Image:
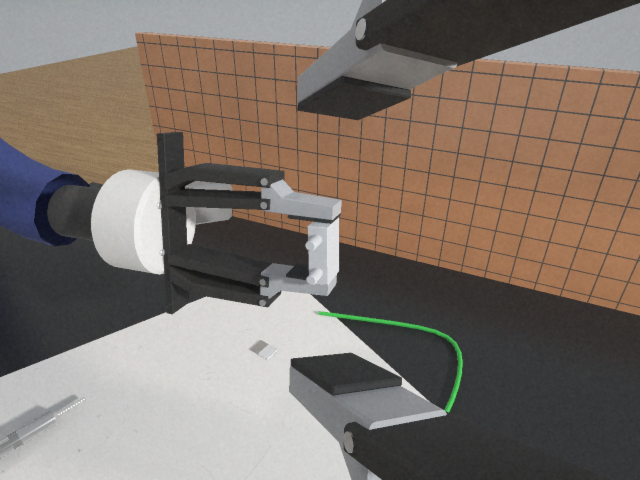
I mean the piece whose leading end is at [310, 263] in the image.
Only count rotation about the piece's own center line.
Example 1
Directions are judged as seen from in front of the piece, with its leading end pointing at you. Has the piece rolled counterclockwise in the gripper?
Yes
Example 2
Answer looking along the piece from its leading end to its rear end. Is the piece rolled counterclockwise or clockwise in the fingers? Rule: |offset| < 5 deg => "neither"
neither
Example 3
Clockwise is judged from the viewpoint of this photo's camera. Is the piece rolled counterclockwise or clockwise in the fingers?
Counterclockwise
